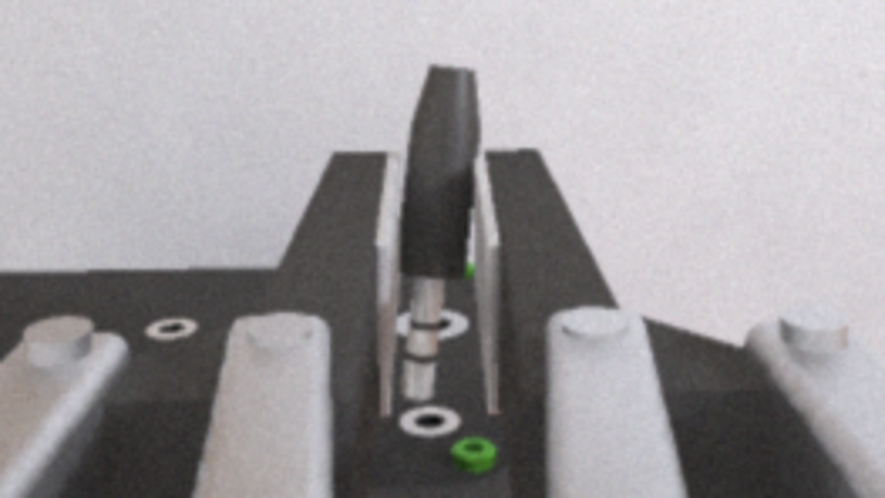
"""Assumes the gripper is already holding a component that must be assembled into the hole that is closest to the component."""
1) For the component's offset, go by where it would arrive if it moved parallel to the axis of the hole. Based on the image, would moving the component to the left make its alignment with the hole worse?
Yes
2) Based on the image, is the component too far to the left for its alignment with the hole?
Yes
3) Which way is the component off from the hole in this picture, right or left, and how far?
Left, 1.6 mm
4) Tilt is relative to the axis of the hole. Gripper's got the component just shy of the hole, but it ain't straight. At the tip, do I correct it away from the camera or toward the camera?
Away
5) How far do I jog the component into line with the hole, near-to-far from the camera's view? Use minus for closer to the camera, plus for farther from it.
+1.7 mm
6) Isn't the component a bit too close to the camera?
Yes
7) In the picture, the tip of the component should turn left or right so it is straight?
right
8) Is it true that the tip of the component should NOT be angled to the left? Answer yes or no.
yes
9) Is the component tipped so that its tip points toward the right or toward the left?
Its tip points toward the left.
